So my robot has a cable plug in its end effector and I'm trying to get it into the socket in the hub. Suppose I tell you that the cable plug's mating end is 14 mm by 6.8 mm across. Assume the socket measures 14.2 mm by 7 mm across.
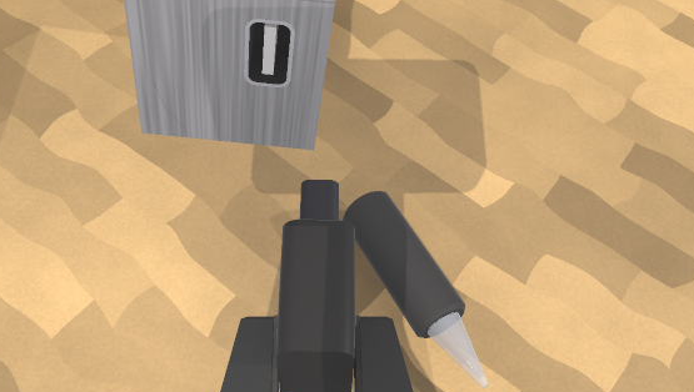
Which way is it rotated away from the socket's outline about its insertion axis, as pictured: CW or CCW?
CCW
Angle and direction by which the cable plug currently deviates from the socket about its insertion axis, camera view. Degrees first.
5° counterclockwise
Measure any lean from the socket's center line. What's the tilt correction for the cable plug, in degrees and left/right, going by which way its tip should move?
2° right
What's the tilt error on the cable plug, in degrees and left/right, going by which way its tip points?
2° left
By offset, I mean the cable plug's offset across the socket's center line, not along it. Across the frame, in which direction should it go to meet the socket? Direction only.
left
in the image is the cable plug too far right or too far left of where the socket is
too far right
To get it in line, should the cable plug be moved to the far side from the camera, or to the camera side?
To the camera side, 19.5 mm.
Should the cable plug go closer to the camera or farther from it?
Closer
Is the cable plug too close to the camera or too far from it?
Too far
